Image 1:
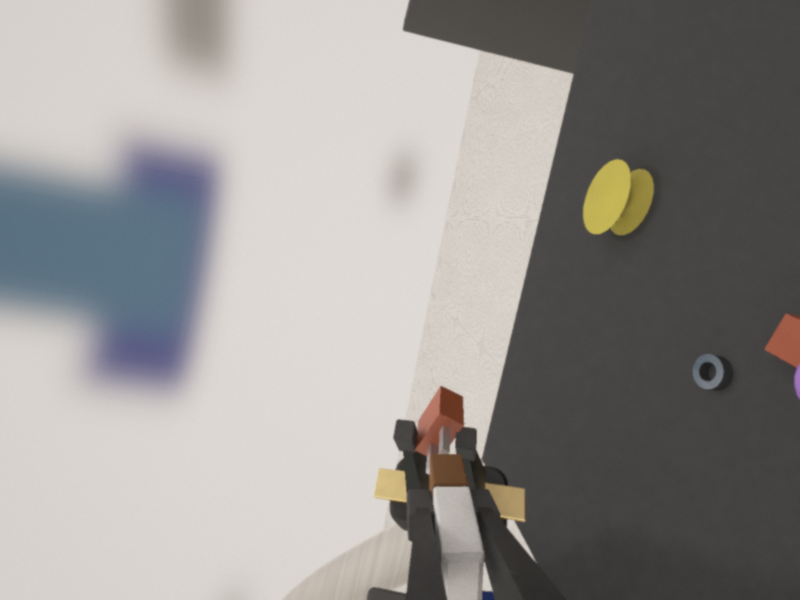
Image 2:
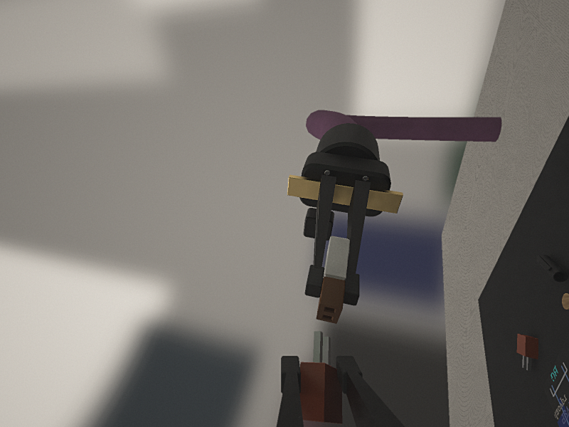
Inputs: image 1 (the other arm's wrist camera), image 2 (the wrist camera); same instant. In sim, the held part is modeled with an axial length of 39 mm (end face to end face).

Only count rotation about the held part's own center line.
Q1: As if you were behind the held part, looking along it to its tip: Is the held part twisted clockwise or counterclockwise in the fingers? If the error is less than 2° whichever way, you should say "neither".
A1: Counterclockwise
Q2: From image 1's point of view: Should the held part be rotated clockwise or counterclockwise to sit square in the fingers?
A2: Counterclockwise
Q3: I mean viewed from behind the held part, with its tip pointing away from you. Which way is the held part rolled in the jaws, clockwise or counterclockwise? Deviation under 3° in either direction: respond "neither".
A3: Counterclockwise
